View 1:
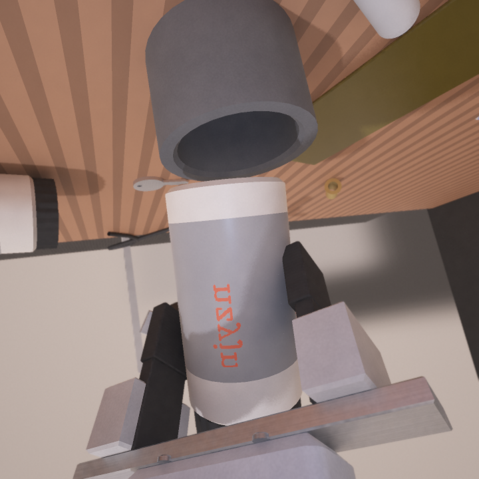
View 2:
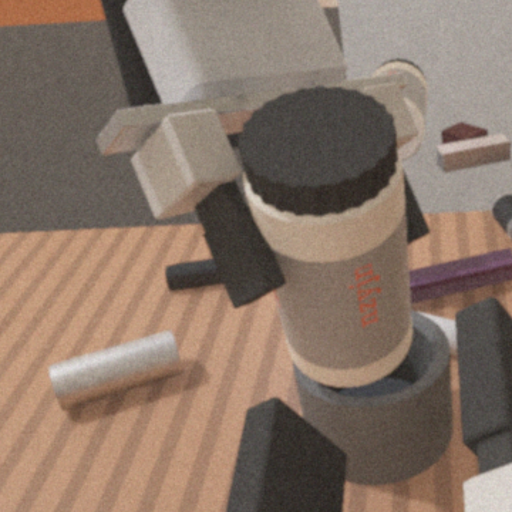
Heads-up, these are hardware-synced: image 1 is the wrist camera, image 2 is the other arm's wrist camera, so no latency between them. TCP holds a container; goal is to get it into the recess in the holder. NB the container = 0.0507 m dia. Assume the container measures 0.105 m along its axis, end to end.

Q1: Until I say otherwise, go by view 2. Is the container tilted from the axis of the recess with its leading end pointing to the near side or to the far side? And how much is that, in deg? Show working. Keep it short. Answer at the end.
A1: If it were straight, the container would be seen about 53° from end-on
It's seen about 37° from end-on
Its rear end leans 53 - 37 = 16° to the near side, so its leading end points to the far side
Final answer: 16 degrees to the far side
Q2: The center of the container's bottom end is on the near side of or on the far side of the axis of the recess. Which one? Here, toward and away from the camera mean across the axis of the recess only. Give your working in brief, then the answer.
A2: View 2: leading end at (350, 336), recess at (371, 351)
View 1: leading end at (225, 184), recess at (239, 150)
Let g be the gap along the axis, d the offset away from view 2's camera, and s the offset to the right in view 2
s ≈ -7.8 mm
In view 2 it looks 7.2 mm out along the axis: 0.78 g + 0.63 d + 0.01 s = 7.2
In view 1 it looks 12.7 mm out along the axis: 0.9 g - 0.41 d + 0.13 s = 12.7
Solving: g = 13.1 mm, d = -4.7 mm
Final answer: Near side
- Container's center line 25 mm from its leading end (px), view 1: (231, 242)
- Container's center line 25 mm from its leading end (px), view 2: (344, 298)
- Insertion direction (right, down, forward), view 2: [0.06, 0.84, 0.54]
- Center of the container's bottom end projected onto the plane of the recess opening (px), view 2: (353, 361)
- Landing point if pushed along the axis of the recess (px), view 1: (219, 156)
